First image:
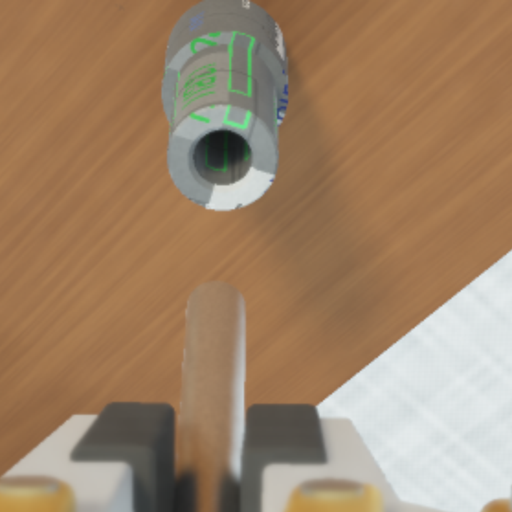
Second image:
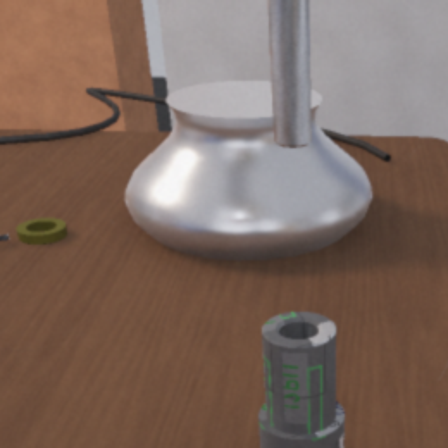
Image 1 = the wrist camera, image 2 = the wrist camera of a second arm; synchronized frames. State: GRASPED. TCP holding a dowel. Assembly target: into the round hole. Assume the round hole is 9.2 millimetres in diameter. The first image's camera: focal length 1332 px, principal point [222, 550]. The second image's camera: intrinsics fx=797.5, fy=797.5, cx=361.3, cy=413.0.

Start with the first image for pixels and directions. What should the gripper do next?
It's lined up and straight, so push it straight in.
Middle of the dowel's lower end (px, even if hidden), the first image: [216, 304]
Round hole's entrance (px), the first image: [222, 160]
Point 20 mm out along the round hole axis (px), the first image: [220, 222]
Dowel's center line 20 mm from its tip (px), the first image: [212, 392]
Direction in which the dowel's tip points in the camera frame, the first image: [0.02, -0.67, 0.75]
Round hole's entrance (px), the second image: [299, 328]
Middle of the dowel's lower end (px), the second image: [292, 143]
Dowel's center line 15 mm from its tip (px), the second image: [290, 63]
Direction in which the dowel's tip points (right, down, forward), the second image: [-0.02, 0.82, 0.57]
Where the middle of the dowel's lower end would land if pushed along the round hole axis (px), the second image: [298, 328]
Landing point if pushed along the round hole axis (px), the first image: [221, 160]
